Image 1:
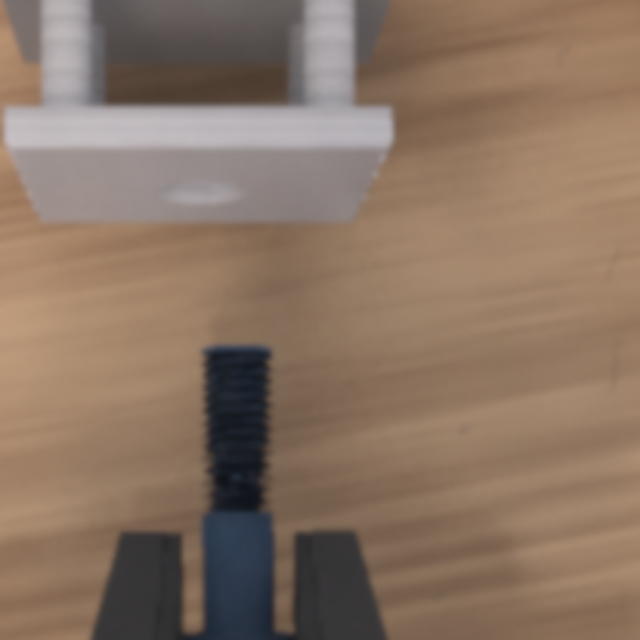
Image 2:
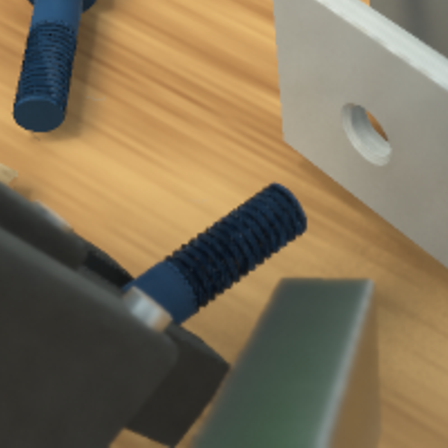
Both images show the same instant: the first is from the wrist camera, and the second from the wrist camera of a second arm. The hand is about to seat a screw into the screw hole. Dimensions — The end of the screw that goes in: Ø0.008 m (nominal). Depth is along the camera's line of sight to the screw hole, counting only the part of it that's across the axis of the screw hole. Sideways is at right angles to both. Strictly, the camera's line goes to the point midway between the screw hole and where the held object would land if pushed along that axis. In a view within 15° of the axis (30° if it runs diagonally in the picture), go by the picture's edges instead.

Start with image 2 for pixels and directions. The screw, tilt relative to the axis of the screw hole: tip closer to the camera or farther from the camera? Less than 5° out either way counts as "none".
none
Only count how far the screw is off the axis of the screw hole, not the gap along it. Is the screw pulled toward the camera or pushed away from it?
pulled
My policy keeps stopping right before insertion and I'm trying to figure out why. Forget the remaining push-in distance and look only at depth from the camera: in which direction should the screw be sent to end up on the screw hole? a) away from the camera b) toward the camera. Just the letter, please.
a
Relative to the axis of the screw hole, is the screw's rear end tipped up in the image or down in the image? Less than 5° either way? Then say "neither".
neither
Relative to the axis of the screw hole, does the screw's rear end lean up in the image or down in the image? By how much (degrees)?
0.0°
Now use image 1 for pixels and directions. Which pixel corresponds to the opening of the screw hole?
[201, 193]
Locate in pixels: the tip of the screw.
[236, 348]
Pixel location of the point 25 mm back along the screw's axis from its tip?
[238, 583]
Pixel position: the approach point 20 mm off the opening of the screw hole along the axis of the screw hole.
[202, 377]
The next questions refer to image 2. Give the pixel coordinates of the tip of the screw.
[288, 207]
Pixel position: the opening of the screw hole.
[365, 134]
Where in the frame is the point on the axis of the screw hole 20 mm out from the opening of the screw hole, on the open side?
[253, 214]
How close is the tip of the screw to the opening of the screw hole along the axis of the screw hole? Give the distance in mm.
17.2 mm
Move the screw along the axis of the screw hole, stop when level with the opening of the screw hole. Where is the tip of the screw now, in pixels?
[384, 137]
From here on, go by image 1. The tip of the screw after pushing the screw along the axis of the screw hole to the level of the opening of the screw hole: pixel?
[236, 188]
